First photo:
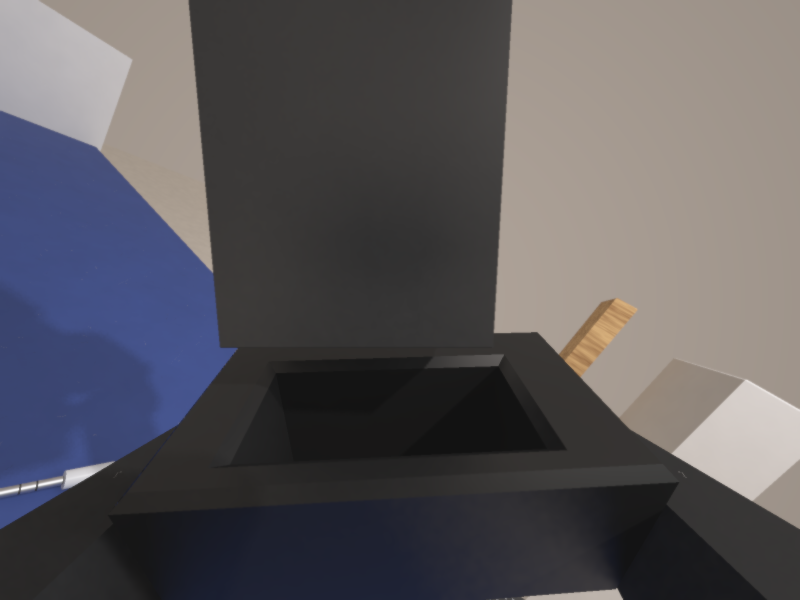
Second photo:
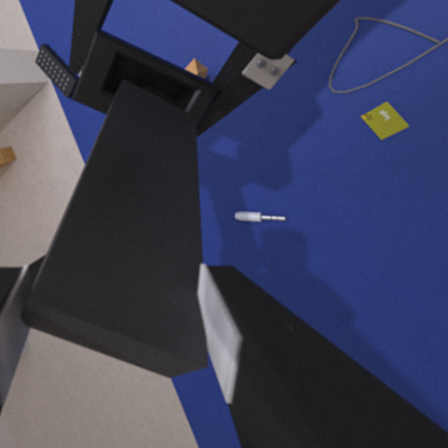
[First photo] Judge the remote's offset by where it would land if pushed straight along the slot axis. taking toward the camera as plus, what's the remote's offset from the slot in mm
-7 mm

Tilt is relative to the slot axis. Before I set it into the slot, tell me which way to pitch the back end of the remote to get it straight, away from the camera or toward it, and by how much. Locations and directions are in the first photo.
Toward the camera by 15°

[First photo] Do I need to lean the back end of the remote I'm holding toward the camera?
Yes.

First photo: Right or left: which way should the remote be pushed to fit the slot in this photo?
It should be pushed to the right.
